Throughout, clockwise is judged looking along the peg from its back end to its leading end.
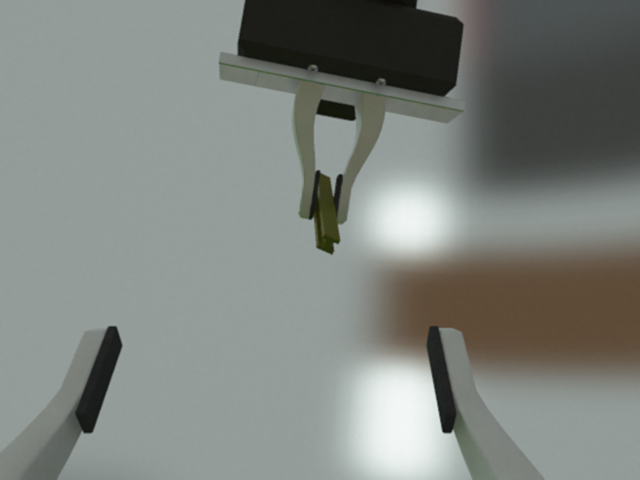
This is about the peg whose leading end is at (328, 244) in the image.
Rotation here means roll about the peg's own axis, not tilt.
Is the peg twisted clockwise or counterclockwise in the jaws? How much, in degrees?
Counterclockwise, 16 degrees
